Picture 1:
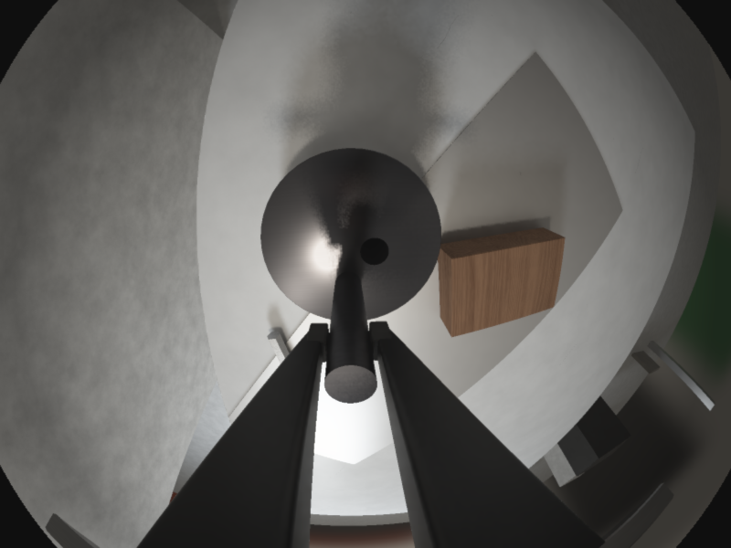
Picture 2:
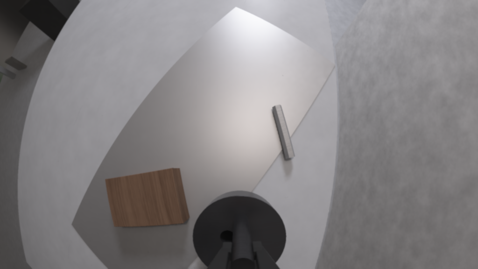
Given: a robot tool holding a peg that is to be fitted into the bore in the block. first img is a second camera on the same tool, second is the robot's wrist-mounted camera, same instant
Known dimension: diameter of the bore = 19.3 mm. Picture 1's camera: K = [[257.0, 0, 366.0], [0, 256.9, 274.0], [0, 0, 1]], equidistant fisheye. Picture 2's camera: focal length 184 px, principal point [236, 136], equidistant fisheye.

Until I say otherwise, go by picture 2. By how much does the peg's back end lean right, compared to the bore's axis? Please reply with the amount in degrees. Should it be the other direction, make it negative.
1
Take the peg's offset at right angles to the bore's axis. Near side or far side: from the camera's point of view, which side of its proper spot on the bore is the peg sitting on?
Near side
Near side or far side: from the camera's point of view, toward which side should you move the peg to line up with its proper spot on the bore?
Far side
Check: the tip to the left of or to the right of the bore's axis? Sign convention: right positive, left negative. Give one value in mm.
15.2
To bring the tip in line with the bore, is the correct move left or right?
left
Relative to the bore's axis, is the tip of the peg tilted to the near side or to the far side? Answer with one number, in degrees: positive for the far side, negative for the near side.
-6
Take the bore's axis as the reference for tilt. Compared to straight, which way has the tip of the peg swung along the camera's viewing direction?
Toward the camera
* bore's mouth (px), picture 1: [374, 251]
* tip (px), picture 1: [348, 284]
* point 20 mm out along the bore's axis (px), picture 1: [378, 262]
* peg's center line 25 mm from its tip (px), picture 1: [348, 298]
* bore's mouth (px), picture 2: [227, 237]
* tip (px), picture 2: [241, 220]
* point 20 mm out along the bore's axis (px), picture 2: [226, 242]
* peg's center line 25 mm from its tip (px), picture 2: [241, 228]
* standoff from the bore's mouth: 1.1 mm
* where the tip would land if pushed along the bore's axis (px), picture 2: [241, 220]
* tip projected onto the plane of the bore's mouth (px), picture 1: [348, 283]
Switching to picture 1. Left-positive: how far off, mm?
21.1 mm
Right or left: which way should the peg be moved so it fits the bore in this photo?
right
